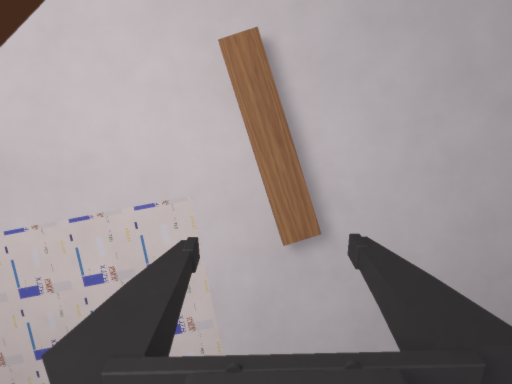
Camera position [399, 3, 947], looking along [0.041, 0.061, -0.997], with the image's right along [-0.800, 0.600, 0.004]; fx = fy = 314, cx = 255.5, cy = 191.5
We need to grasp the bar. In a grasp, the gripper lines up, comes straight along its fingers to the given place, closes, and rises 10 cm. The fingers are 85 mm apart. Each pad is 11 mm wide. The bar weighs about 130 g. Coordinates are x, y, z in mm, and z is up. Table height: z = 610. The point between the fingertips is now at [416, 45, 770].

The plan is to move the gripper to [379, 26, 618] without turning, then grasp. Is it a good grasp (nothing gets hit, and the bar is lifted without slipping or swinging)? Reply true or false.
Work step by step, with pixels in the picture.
Open fingertips: [241, 175] and [323, 174]
Their height above the table: 8 mm
Way in: clear.
The fingers overlap it by 19 mm from their tips.
Width at the pads: 45 mm
Once gripped, the pads press on it about 10° from head-on.
Weight: about 130 g
Center of mass: [270, 140]
The pads can hold that.
Answer: true

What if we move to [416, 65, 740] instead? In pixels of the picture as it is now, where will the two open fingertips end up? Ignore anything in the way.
[225, 259] and [351, 256]

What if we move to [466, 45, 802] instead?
[105, 325] and [283, 321]

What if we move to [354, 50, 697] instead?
[281, 183] and [388, 180]

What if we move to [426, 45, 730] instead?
[198, 241] and [319, 238]
